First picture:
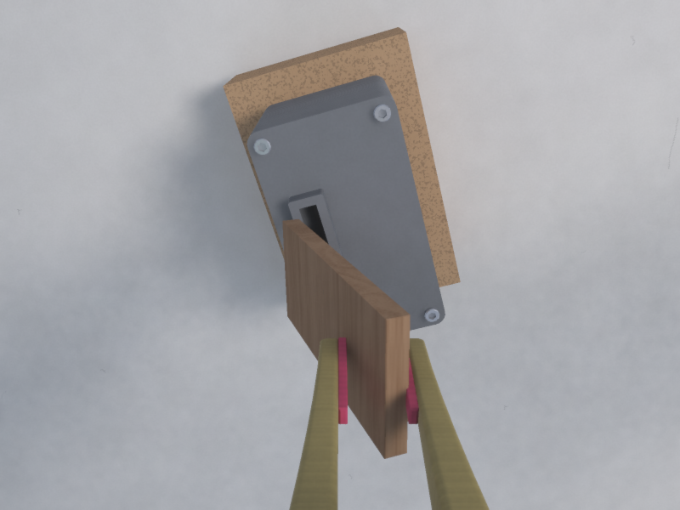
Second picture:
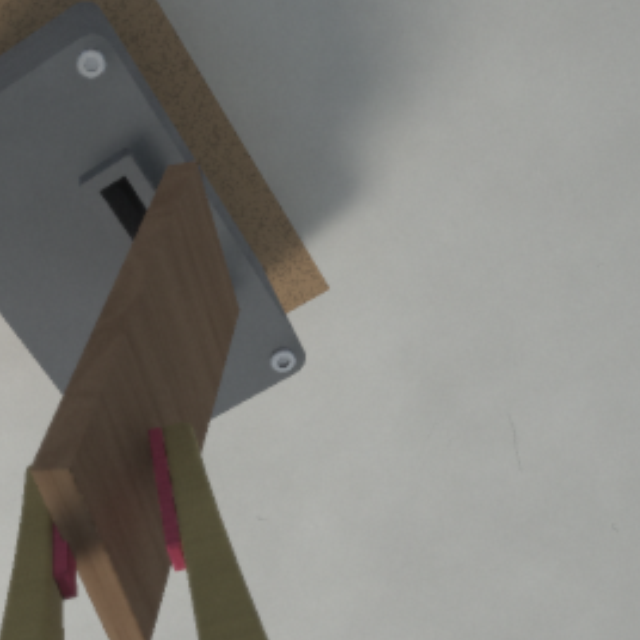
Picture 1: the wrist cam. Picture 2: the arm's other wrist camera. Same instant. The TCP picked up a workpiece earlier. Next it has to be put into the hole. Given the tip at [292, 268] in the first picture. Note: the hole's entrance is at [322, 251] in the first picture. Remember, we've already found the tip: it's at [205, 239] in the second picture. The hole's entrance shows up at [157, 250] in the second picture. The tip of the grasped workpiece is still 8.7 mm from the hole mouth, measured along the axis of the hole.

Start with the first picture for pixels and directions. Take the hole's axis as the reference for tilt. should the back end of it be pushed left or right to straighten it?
left
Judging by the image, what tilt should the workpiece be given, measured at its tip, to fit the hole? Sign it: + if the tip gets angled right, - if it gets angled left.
19.4°
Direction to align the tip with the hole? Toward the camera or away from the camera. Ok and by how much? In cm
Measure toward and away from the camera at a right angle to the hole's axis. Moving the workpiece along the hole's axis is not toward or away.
0.4 cm toward
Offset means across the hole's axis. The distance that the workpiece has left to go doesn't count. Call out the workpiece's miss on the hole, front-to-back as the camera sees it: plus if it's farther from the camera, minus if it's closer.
+4 mm
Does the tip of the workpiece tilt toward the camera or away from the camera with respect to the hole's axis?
away
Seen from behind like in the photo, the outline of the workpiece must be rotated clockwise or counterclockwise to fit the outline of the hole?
counterclockwise
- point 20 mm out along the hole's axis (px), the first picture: [320, 275]
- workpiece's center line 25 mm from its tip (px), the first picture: [313, 293]
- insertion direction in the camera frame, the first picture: [0.00, -0.42, 0.91]
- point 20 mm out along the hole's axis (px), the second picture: [166, 287]
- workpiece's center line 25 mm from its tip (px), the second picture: [181, 308]
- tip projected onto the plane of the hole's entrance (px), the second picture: [199, 225]
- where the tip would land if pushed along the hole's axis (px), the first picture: [294, 258]
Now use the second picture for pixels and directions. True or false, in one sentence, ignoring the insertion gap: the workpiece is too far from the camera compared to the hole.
False, it is not too far from the camera.
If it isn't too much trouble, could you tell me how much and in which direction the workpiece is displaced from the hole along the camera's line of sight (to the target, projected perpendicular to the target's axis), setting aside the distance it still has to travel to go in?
3 mm toward the camera
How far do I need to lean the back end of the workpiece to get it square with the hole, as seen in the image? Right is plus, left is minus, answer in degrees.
20.5°
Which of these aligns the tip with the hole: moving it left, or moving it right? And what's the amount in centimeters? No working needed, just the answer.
1.1 cm left
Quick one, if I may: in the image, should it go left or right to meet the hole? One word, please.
left
